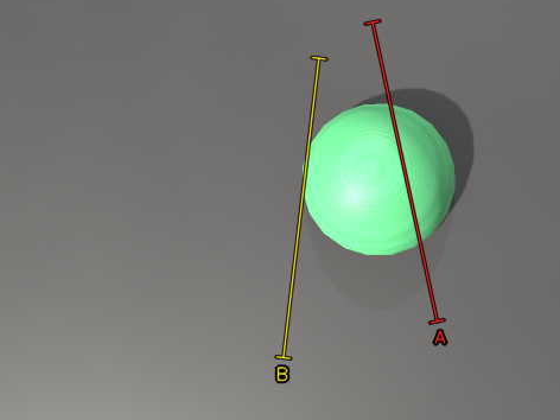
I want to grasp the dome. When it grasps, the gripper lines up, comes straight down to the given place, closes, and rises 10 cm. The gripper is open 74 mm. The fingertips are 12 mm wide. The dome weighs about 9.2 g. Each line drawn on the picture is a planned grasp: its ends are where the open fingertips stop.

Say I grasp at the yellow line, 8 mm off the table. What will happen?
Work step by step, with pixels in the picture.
Open fingertips: (283, 357) and (318, 58)
Way in: clear.
The fingers overlap it by 8 mm from their tips.
They only catch its edge, so the first finger pushes it aside.
Answer: A finger catches its edge, and pushes it aside.
